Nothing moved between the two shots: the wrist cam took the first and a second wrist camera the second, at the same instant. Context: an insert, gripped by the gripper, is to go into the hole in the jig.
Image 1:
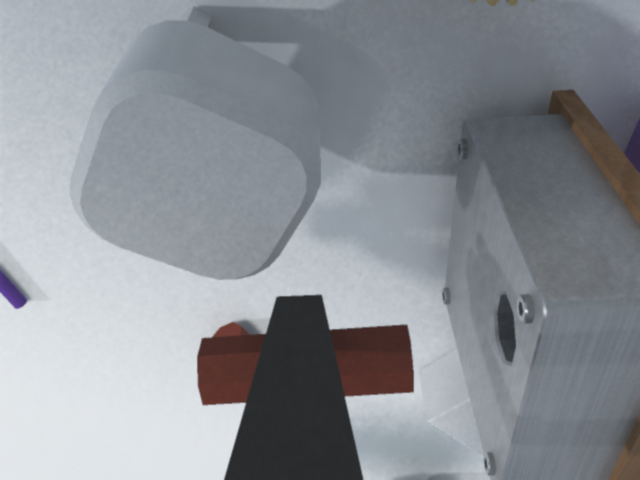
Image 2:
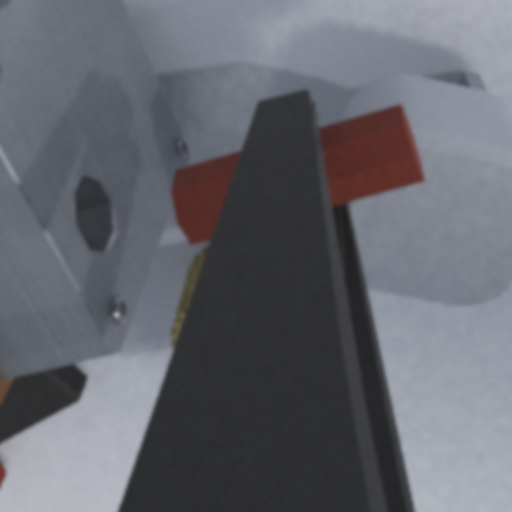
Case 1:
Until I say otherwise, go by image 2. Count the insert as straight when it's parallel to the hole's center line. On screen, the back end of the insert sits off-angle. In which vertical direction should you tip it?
Down
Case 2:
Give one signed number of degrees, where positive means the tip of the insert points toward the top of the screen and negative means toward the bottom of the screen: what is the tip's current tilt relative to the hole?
-2
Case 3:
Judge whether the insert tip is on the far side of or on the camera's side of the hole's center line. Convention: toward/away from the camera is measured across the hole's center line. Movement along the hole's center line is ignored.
Camera's side
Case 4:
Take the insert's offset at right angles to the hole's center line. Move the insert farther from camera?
Yes
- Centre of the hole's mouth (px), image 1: (504, 328)
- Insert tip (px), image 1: (409, 358)
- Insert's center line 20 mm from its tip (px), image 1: (298, 365)
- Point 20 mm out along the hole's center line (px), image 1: (396, 333)
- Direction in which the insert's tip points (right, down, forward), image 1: [1.00, -0.07, -0.04]
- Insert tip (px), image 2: (189, 206)
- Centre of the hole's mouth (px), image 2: (96, 212)
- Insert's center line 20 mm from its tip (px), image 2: (307, 172)
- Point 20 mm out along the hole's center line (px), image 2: (206, 185)
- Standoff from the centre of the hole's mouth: 18 mm
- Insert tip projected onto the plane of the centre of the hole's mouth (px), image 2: (84, 232)
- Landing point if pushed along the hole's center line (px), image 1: (511, 353)
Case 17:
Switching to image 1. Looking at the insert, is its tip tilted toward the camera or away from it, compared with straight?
toward
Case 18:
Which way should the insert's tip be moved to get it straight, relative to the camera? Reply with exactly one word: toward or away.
away
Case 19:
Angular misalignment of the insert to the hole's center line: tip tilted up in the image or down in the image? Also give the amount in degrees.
1° up
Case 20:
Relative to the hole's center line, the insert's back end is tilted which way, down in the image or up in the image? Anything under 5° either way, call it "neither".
neither
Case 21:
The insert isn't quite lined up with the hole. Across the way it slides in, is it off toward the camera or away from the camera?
toward
